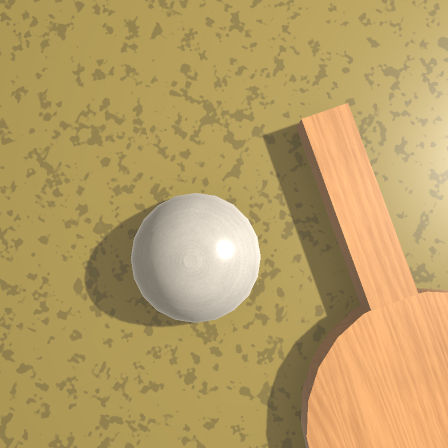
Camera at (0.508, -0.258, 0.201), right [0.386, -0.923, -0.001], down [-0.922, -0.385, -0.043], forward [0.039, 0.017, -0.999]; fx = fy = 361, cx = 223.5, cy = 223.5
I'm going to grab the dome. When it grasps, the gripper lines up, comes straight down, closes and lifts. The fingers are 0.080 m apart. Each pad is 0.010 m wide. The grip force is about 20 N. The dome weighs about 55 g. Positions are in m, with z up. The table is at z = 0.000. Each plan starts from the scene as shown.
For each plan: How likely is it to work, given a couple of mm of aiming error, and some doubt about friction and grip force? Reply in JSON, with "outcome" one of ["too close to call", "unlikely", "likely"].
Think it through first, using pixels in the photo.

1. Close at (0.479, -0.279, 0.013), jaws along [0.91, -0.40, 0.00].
Open fingertips: (185, 360) and (296, 253)
Their height above the table: 0.013 m
Way in: clear.
The fingers overlap it by 0.005 m from their tips.
They only catch its edge, so the first finger pushes it aside.
Answer: {"outcome": "unlikely"}

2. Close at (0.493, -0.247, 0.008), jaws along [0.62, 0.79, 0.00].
Open fingertips: (159, 192) and (232, 323)
Their height above the table: 0.008 m
Way in: clear.
The fingers overlap it by 0.028 m from their tips.
Width at the pads: 0.068 m
Once gripped, the pads press on it about 15° from head-on.
Weight: about 55 g
Center of mass: (194, 258), 0.001 m horizontally from the middle of where it's gripped
The pads can hold that.
Answer: {"outcome": "likely"}

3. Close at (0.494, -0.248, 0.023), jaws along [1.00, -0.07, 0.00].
Open fingertips: (158, 331) and (231, 186)
Their height above the table: 0.023 m
Way in: clear.
The fingers overlap it by 0.012 m from their tips.
They meet a corner or a slope.
That's too steep for friction to hold.
Answer: {"outcome": "unlikely"}
